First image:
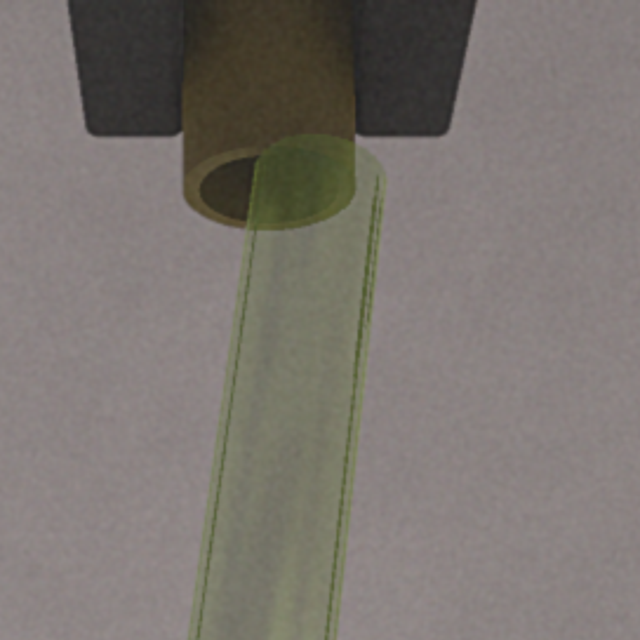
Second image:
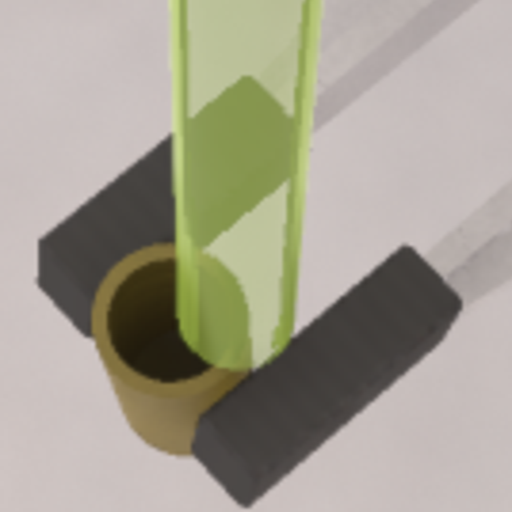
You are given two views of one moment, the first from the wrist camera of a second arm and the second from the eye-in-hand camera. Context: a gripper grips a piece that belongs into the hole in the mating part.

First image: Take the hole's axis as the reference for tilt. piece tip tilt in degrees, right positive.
7

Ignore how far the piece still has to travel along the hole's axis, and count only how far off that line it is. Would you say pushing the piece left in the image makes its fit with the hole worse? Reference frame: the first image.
No

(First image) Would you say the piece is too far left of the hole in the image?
No

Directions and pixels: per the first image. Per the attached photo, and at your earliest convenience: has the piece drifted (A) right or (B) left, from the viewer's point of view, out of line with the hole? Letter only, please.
A

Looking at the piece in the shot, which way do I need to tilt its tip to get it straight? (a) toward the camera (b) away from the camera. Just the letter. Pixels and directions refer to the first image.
a

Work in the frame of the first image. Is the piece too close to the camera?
Yes.
